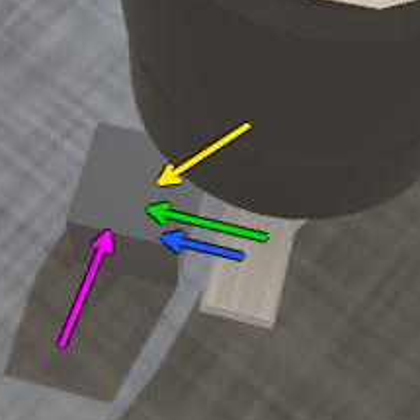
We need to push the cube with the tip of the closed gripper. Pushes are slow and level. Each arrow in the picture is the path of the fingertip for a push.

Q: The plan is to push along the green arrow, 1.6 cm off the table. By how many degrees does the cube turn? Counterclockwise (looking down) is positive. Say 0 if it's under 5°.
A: 0
